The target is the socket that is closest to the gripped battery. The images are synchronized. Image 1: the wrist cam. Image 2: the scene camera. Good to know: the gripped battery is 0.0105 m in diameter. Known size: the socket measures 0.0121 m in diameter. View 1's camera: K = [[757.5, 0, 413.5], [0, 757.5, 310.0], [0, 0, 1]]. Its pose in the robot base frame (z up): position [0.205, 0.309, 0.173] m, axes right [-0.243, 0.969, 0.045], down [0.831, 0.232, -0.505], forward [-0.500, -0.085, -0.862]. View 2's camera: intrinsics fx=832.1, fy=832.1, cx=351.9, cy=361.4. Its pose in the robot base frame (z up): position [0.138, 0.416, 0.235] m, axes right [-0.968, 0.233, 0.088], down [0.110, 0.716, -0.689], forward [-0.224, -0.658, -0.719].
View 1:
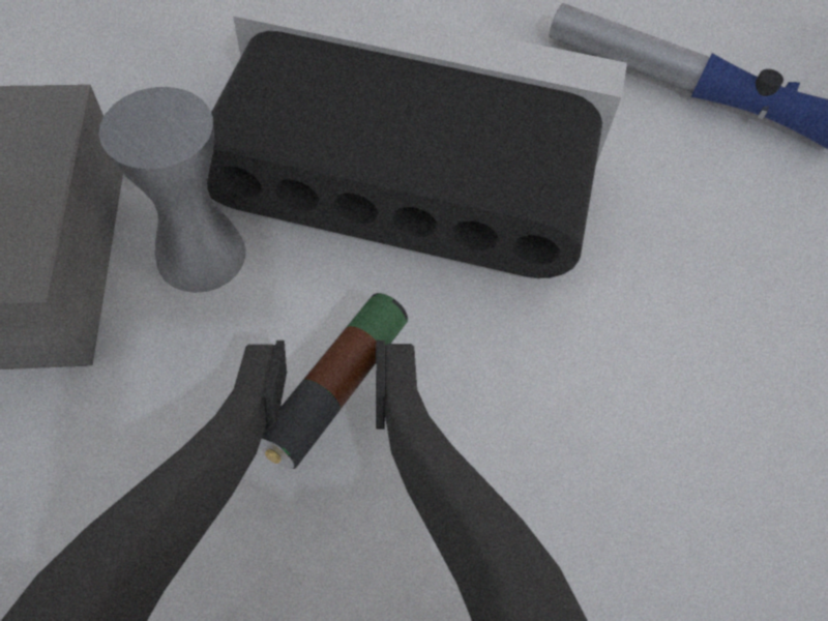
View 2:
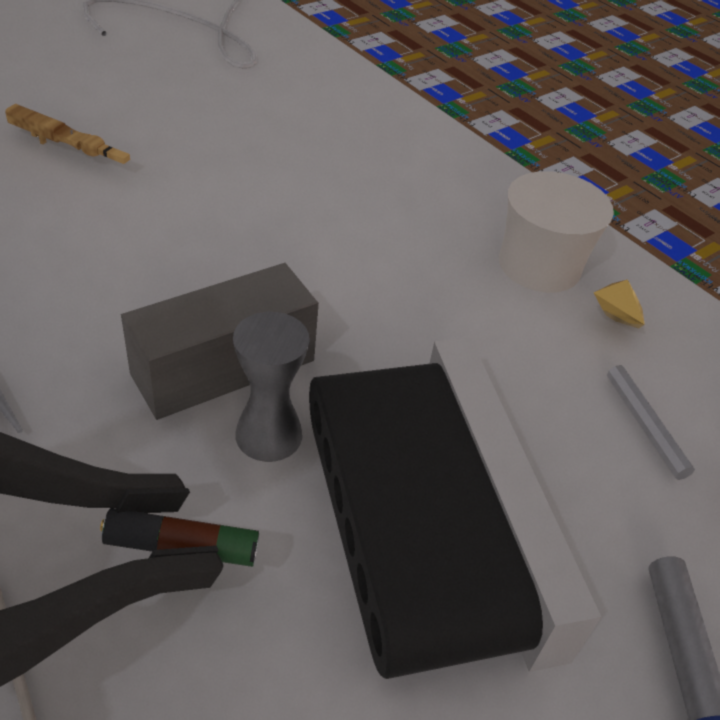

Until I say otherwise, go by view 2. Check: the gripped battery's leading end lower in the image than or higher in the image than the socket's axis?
Higher
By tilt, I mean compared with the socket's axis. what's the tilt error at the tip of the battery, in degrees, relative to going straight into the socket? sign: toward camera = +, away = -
+4.9°
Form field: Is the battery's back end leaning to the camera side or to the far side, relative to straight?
The back end leans 4.9° to the far side.
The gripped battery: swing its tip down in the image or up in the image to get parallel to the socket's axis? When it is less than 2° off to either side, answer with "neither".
Up
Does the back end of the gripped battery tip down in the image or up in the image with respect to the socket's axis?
Up
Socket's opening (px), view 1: (414, 222)
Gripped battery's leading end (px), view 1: (390, 308)
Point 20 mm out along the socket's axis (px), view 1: (395, 285)
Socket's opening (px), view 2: (349, 537)
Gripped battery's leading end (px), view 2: (256, 548)
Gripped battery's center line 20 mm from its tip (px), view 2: (188, 538)
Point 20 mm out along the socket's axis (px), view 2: (284, 547)
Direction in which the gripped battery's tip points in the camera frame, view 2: [0.98, 0.17, 0.07]
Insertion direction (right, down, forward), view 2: [0.97, -0.11, 0.22]
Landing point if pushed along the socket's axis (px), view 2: (351, 533)
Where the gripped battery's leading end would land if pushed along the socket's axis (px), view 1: (419, 214)
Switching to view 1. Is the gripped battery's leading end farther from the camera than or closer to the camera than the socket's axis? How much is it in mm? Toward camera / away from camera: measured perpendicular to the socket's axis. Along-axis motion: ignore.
4 mm closer
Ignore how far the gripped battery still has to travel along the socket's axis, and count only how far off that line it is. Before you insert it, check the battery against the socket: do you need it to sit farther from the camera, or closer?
Farther
